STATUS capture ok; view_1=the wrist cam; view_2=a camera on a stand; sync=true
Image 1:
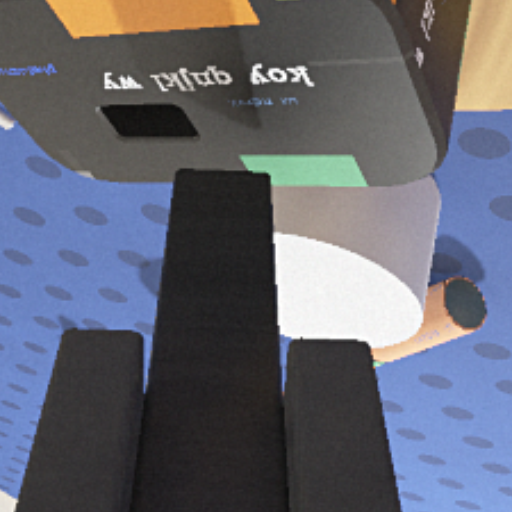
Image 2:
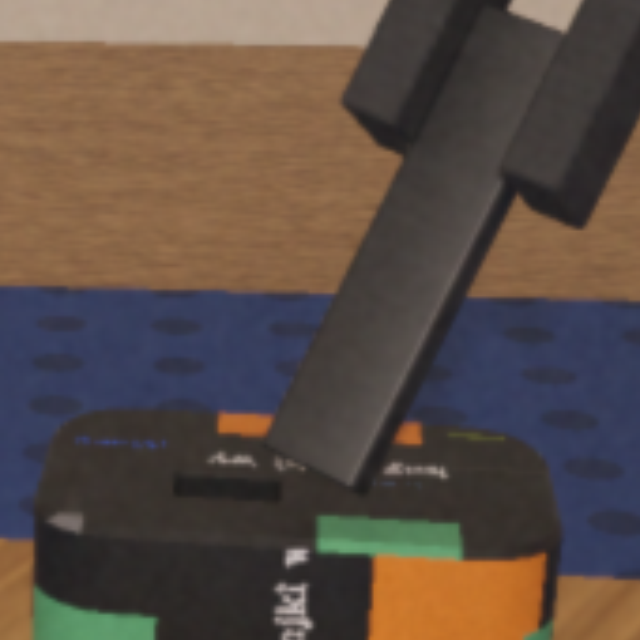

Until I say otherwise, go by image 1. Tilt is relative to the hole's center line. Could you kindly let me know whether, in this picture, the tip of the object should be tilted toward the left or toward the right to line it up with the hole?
The tip should be tilted toward the right.
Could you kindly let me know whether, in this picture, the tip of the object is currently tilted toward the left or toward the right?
The tip is tilted toward the left.
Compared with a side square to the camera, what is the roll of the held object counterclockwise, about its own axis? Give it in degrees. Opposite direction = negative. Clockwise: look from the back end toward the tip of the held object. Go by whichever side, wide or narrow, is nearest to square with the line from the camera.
0.0
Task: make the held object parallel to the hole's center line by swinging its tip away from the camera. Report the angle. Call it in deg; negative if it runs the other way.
-30.8
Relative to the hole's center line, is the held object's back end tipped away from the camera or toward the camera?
toward
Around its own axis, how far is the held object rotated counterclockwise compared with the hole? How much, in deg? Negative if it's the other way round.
-20.9
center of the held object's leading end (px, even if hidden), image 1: (222, 191)
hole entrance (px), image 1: (147, 123)
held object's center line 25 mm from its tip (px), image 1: (217, 303)
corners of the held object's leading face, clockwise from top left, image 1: (177, 169), (267, 173), (265, 213), (177, 210)
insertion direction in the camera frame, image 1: [0.28, -0.76, 0.59]
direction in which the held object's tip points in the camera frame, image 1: [0.02, -0.41, 0.91]
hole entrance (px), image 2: (227, 485)
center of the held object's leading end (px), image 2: (312, 471)
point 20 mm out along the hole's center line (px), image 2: (234, 342)
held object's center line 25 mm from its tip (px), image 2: (401, 293)
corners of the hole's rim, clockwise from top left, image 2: (175, 471), (281, 477), (280, 501), (172, 494)
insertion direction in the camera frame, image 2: [0.00, 0.94, 0.35]
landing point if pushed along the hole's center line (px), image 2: (309, 515)
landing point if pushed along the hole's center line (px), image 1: (233, 157)
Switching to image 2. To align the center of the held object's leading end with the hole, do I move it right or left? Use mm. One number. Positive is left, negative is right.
10.7
